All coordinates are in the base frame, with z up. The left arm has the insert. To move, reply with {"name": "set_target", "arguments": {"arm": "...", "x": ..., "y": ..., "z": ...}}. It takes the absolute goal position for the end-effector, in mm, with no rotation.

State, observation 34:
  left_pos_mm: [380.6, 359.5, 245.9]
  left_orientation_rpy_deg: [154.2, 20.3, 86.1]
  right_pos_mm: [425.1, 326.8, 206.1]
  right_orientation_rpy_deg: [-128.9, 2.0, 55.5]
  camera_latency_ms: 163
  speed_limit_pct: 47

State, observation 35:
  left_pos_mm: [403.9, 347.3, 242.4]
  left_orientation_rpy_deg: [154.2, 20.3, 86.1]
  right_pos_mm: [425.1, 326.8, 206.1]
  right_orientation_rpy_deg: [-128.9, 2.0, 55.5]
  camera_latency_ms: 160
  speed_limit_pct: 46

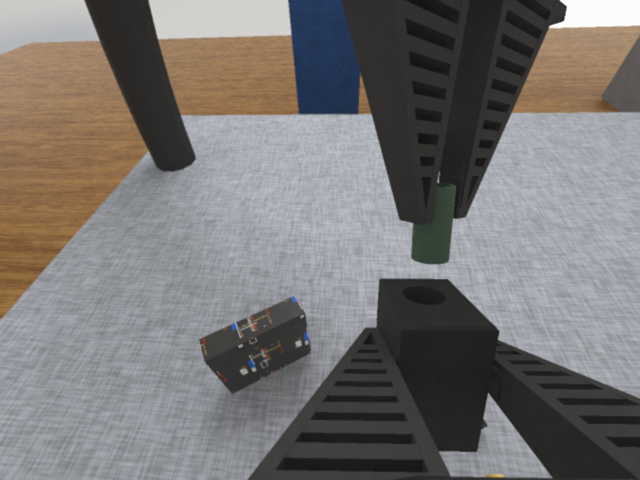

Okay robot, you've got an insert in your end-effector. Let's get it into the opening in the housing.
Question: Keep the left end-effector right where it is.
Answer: {"name": "set_target", "arguments": {"arm": "left", "x": 403.9, "y": 347.3, "z": 242.4}}
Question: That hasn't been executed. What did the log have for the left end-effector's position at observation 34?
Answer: [380.6, 359.5, 245.9]
